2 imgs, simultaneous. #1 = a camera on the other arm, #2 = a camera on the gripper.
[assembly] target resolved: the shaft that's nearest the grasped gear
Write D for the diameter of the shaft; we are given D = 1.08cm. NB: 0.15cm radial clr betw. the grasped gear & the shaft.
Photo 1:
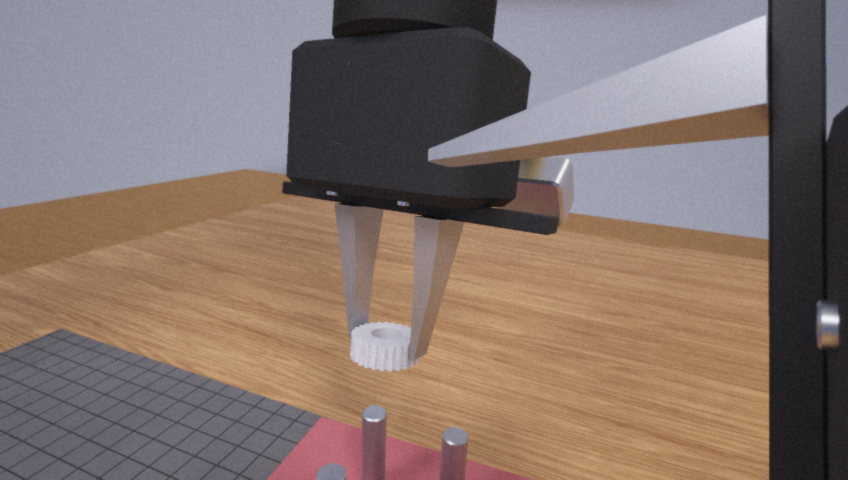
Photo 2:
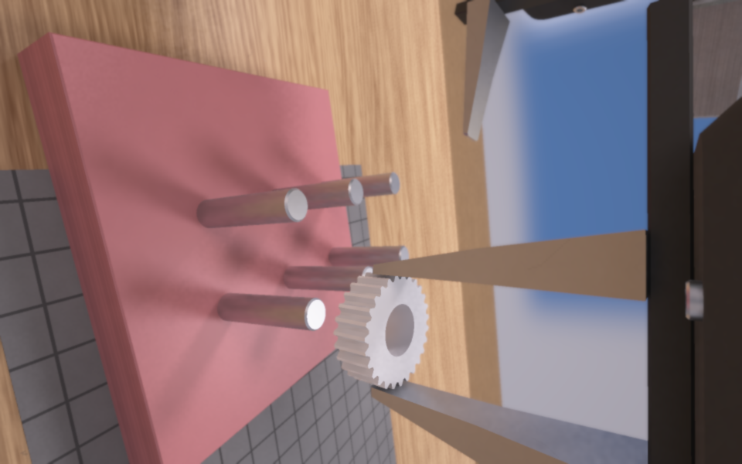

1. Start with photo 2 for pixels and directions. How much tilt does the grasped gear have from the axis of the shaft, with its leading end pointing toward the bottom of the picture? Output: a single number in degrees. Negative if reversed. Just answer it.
-4

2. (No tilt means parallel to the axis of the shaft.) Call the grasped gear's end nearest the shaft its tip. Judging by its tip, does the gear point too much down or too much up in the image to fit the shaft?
up

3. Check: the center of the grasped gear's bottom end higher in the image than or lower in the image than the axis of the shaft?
lower

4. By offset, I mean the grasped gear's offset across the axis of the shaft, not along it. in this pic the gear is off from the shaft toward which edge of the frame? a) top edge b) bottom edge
b

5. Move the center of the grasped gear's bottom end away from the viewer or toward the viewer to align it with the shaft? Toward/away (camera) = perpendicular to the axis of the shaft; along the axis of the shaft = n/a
away

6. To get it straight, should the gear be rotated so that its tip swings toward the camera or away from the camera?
Toward the camera
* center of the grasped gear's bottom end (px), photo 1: (385, 356)
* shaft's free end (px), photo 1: (374, 412)
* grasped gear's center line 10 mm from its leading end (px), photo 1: (386, 334)
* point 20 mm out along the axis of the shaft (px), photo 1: (375, 372)
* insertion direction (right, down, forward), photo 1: [-0.05, 0.95, 0.30]
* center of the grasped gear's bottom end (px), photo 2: (370, 324)
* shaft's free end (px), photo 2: (316, 314)
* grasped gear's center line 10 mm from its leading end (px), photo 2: (399, 329)
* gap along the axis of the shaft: 24.6 mm
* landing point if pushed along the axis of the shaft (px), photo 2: (303, 317)
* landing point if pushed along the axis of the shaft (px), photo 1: (383, 404)

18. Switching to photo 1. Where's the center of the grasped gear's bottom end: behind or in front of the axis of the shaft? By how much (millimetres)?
5.3 mm behind

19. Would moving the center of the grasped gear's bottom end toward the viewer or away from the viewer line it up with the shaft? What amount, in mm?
5.3 mm toward
